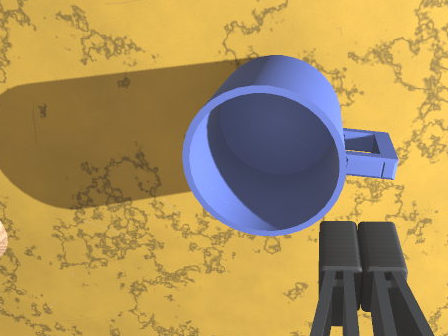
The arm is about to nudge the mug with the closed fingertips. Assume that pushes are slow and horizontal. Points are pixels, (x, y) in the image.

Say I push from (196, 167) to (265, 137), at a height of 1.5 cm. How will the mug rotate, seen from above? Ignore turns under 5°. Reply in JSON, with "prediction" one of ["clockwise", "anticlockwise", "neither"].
{"prediction": "neither"}
